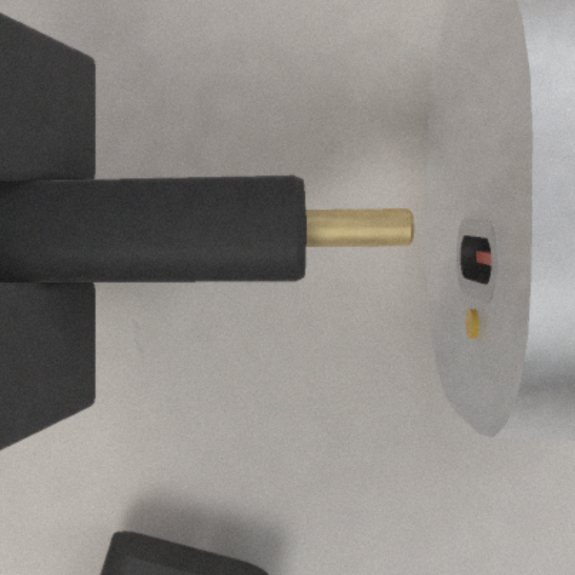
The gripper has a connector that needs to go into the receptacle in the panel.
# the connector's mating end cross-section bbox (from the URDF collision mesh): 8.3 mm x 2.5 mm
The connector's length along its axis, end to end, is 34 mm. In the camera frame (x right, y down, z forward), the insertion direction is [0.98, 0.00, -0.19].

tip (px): (404, 227)
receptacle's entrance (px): (475, 259)
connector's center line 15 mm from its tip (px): (182, 229)
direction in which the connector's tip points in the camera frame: [0.98, -0.01, -0.20]
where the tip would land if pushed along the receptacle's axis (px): (469, 227)
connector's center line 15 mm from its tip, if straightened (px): (182, 227)

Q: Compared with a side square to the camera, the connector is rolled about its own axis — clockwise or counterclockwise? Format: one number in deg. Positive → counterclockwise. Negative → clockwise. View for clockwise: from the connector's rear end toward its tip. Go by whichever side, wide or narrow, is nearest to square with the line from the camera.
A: 0

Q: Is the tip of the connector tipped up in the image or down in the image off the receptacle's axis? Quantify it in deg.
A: 1° up

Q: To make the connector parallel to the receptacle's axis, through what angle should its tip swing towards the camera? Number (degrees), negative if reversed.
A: 0

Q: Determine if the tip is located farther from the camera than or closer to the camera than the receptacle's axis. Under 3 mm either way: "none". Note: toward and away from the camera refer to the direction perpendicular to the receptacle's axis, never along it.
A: none

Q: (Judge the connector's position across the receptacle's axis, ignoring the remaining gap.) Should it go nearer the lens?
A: Yes
